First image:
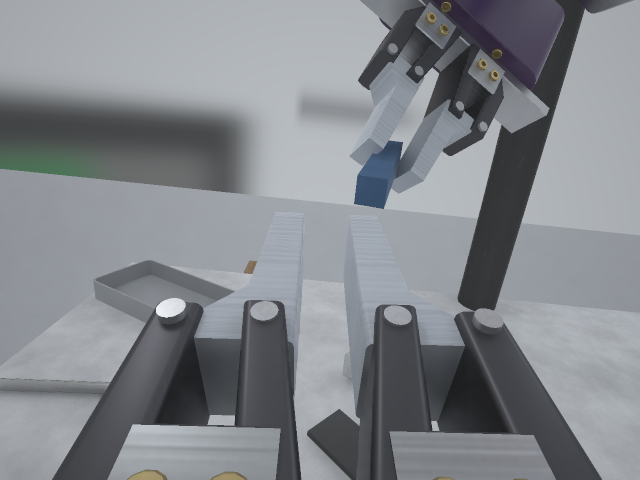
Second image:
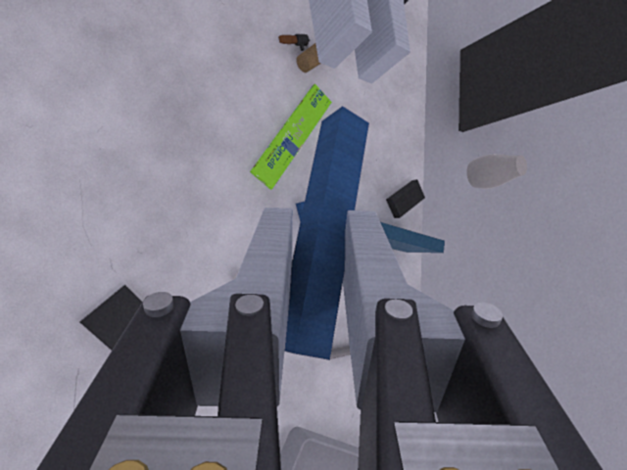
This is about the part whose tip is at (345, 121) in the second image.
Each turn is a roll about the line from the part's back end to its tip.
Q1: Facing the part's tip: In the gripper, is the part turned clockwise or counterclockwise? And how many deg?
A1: 32° counterclockwise
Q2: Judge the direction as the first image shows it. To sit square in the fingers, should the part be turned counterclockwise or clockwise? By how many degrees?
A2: 32° clockwise
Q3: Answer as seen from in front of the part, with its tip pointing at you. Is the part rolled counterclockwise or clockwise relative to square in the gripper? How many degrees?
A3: 32° counterclockwise
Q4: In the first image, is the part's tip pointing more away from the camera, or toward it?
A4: Toward
